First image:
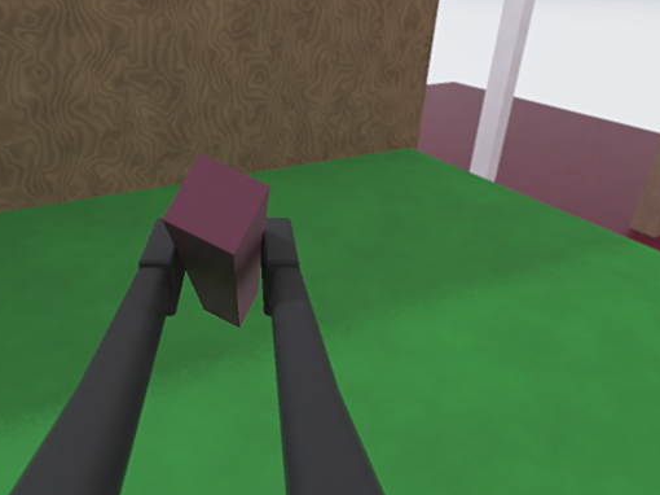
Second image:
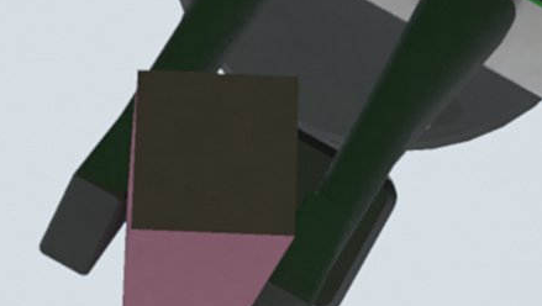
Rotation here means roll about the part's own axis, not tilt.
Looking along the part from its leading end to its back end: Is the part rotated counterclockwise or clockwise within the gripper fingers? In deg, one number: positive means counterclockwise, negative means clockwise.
26.9
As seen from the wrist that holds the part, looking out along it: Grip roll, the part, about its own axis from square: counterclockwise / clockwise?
clockwise
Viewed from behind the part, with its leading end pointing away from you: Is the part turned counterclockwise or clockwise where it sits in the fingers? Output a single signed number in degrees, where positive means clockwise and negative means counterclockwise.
26.9
